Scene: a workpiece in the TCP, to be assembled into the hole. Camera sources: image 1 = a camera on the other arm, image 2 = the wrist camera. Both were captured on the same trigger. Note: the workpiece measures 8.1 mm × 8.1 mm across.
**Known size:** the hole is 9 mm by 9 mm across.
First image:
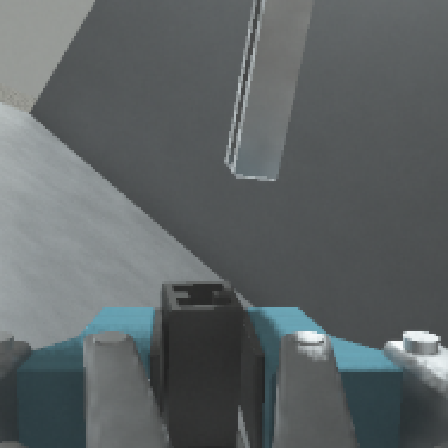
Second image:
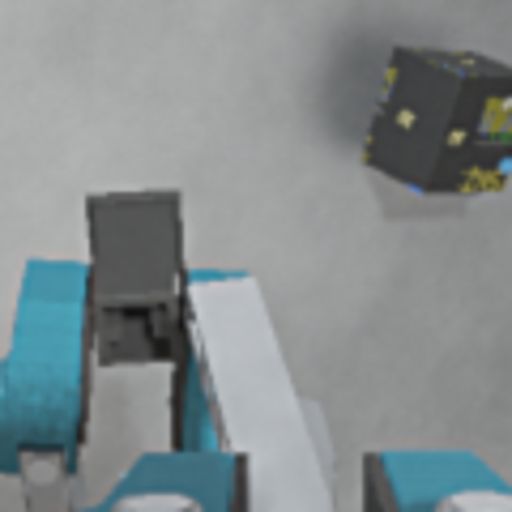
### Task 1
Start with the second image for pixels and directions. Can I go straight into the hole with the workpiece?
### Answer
Not yet. Swing the workpiece's tail end 6° left and 5° toward the camera, pivoting on its tip. Shift the workpiece 11 mm left and 15 mm away from the camera. Then guide it straight in.
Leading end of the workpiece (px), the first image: (249, 173)
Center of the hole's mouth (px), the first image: (201, 294)
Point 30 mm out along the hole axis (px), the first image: (207, 115)
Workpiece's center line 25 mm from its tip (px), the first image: (276, 34)
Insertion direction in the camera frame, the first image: [-0.02, 0.95, 0.30]
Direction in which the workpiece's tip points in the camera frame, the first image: [-0.14, 0.92, 0.35]
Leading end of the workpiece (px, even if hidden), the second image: (221, 304)
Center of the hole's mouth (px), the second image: (137, 331)
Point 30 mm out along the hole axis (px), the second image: (139, 474)
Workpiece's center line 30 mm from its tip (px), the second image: (273, 482)
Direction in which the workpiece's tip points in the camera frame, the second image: [-0.17, -0.63, 0.75]
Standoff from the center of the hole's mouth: 17 mm
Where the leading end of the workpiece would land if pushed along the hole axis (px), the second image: (212, 233)
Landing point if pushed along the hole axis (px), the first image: (245, 260)
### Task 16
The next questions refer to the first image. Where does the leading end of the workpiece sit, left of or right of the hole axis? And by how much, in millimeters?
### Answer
Right, 8 mm
